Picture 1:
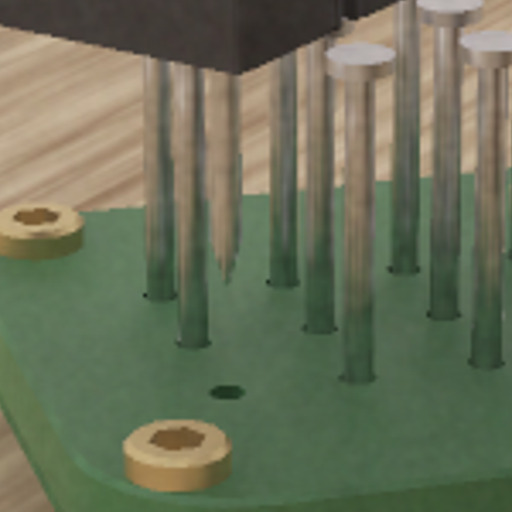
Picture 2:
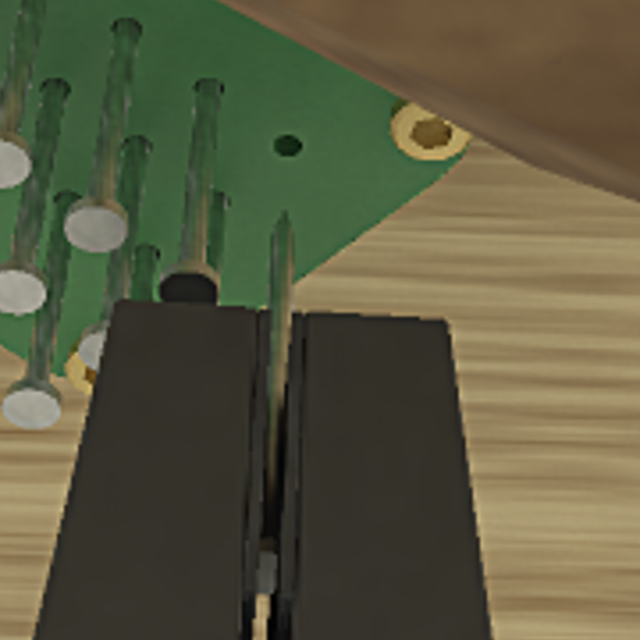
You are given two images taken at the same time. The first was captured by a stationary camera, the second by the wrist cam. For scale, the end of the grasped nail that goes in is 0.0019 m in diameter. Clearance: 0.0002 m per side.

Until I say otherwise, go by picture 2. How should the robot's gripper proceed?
It's lined up and straight, so slide it straight in.
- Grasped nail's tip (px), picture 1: (226, 284)
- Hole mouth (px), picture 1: (227, 392)
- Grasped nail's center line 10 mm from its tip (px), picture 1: (225, 125)
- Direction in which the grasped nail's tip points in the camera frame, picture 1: [0.01, 0.91, 0.41]
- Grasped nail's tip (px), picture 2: (284, 211)
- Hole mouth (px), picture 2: (287, 146)
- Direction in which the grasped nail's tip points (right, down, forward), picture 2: [0.01, -0.54, 0.84]
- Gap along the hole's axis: 7 mm
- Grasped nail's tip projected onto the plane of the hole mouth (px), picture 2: (287, 146)
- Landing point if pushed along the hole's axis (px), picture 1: (227, 392)
